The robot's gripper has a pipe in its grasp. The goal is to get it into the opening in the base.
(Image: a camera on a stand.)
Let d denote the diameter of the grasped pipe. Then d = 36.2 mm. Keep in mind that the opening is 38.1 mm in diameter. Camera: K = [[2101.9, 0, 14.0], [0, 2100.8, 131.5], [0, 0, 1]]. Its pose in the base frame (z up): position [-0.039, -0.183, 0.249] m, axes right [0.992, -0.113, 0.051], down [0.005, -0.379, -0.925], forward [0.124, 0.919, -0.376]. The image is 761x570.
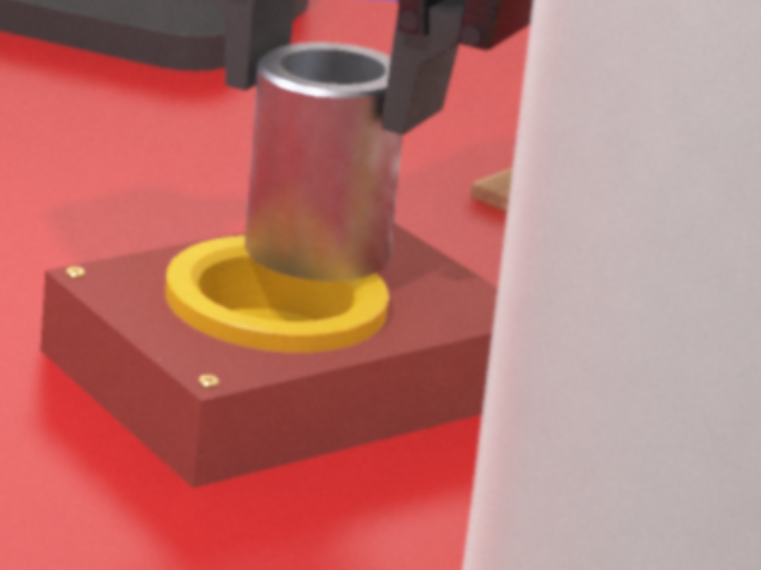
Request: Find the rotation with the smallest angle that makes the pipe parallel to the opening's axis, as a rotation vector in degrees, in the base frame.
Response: [0, 1, 0]
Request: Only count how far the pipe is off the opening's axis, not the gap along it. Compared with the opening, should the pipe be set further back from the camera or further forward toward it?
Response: Further forward
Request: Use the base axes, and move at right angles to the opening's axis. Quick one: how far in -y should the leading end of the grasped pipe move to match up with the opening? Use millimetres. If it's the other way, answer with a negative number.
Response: 14.2
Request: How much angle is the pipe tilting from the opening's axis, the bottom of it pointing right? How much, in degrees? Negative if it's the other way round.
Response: 1.4
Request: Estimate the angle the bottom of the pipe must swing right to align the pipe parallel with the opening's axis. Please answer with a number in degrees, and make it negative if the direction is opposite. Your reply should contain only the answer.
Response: -1.4
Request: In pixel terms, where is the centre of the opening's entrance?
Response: (277, 281)
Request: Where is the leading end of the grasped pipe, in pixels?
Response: (317, 249)
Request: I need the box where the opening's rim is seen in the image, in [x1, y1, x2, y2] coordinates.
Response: [199, 248, 356, 317]
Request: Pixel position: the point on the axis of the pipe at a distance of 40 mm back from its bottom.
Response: (330, 99)
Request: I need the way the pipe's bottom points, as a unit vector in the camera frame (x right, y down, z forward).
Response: [-0.03, 0.93, 0.37]
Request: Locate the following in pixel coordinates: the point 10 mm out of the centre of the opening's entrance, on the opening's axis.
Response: (281, 244)
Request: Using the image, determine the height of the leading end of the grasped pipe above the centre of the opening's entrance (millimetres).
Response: 1.9 mm
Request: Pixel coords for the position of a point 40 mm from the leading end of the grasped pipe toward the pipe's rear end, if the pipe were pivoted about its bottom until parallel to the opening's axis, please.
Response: (334, 99)
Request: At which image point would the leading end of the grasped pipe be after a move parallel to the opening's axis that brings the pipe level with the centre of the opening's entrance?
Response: (316, 256)
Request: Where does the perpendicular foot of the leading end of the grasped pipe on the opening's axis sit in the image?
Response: (278, 274)
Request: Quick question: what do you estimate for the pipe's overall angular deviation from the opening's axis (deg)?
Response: 1.4°
